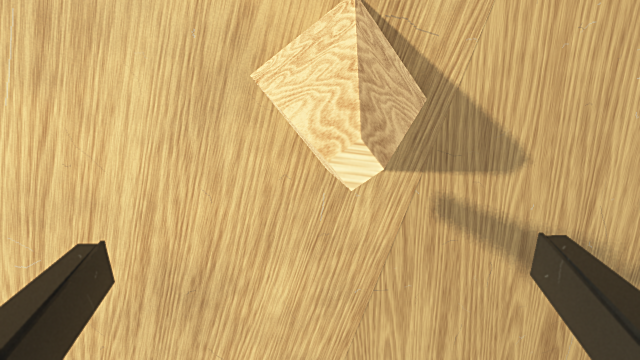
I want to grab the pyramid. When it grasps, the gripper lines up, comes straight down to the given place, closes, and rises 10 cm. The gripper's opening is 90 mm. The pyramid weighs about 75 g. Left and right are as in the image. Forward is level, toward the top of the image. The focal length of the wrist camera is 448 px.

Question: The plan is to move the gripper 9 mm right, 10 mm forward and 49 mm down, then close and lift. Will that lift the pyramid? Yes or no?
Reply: Yes

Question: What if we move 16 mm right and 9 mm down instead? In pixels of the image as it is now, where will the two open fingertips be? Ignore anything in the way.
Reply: (194, 238) and (583, 232)

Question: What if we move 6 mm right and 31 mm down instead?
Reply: (180, 196) and (505, 190)
